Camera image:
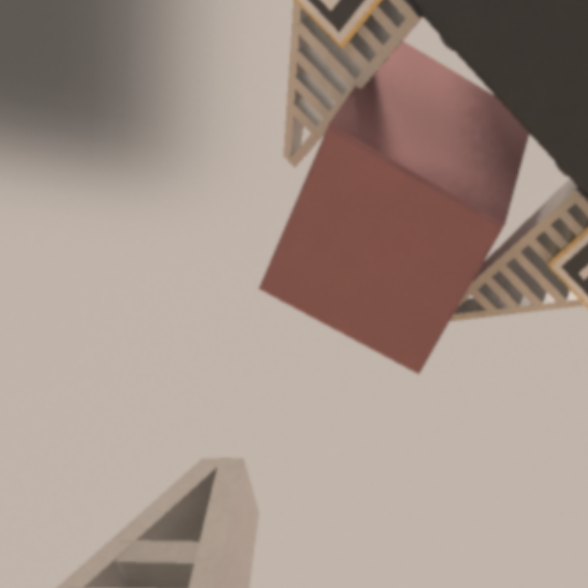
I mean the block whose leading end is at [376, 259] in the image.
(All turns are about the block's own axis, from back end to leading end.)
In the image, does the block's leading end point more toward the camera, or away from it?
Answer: toward
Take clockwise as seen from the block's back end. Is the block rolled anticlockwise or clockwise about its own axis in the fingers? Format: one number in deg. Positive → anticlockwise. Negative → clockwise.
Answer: -15.8
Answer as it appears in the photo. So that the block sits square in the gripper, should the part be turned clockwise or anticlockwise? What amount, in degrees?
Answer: 15.8° clockwise
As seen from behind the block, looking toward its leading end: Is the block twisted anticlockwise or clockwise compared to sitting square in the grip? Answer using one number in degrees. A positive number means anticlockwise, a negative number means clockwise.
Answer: -15.8
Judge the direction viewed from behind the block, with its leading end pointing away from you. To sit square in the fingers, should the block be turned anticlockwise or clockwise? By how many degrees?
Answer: 15.8° anticlockwise
